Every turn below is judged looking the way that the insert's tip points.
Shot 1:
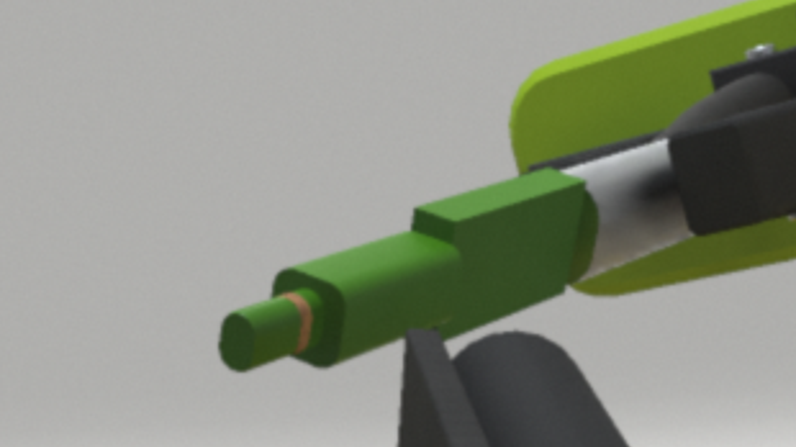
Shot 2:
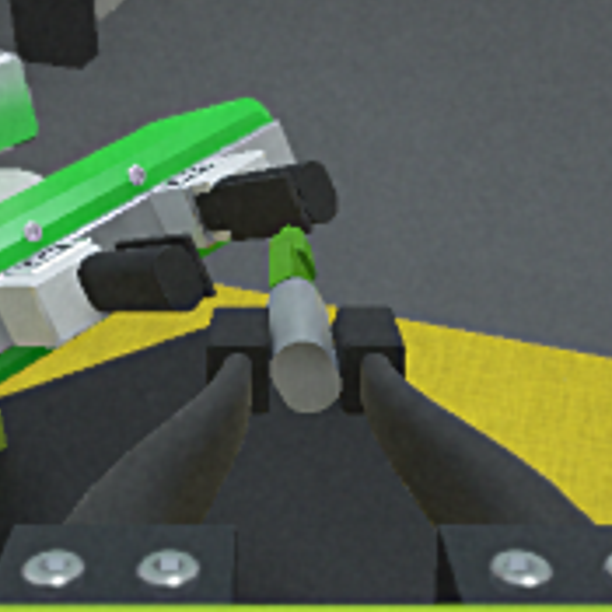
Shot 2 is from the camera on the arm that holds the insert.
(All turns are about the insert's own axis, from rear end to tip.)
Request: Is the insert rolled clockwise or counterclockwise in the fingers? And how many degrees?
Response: counterclockwise, 29 degrees
